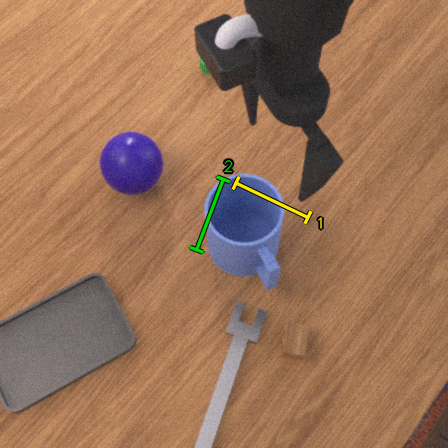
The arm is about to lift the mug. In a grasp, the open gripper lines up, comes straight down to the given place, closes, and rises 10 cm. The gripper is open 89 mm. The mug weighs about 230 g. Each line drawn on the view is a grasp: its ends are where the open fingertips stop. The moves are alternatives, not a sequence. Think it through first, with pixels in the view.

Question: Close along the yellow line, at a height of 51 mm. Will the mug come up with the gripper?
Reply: Open fingertips: [236, 183] and [307, 217]
Way in: clear.
The fingers overlap it by 40 mm from their tips.
They only catch its edge, so the first finger pushes it aside.
Answer: No.

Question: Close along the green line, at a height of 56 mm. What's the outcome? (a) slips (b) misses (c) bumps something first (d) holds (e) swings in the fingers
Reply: Open fingertips: [196, 249] and [223, 179]
Way in: clear.
The fingers overlap it by 36 mm from their tips.
They meet a corner or a slope.
That's too steep for friction to hold.
Answer: a
